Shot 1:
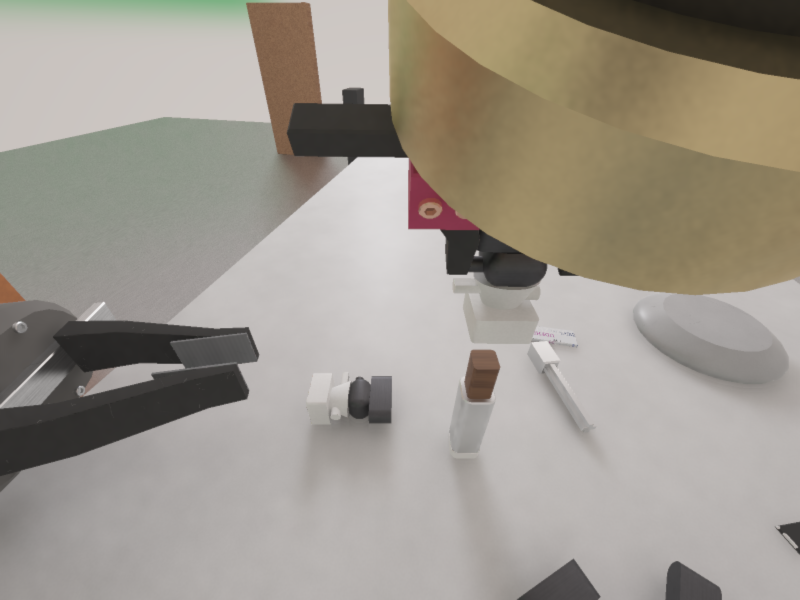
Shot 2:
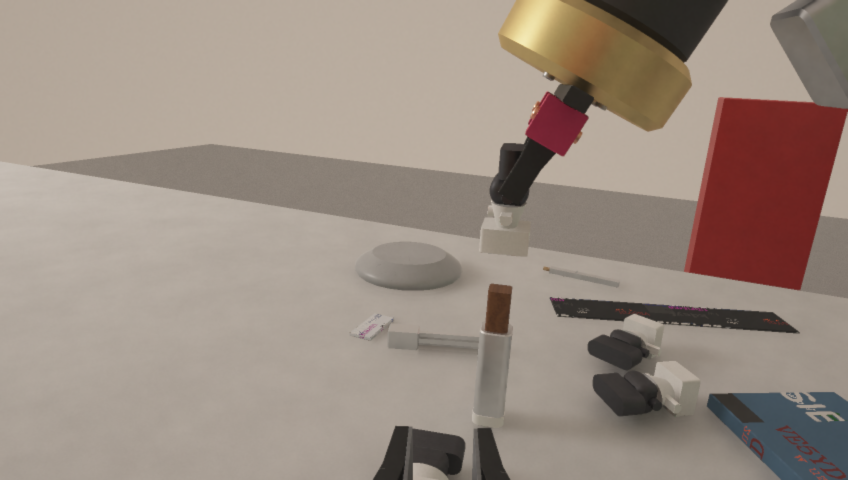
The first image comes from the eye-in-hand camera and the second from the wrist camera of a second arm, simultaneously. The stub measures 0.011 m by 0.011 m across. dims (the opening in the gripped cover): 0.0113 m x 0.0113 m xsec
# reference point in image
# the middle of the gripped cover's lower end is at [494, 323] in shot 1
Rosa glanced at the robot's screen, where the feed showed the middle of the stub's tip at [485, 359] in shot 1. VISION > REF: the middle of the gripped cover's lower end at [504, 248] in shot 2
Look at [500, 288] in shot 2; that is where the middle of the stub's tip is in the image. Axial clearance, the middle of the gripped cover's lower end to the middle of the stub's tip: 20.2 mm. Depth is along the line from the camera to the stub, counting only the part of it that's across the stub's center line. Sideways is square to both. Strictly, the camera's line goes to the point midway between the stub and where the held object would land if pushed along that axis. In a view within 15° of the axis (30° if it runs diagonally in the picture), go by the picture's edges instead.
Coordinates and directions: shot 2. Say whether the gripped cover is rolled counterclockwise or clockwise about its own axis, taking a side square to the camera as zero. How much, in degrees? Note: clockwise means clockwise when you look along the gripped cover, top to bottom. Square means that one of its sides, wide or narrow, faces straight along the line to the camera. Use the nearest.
Clockwise, 2°
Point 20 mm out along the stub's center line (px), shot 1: [494, 324]
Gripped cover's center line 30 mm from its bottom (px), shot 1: [512, 255]
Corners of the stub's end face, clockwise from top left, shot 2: [489, 283], [512, 285], [511, 294], [487, 291]
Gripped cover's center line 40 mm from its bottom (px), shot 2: [512, 162]
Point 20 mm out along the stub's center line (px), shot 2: [504, 248]
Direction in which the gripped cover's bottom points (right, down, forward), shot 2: [-0.05, 0.96, 0.29]
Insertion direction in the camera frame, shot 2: [-0.05, 0.96, 0.29]
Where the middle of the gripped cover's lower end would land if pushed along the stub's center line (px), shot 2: [500, 288]
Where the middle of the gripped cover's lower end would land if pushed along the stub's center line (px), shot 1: [485, 359]
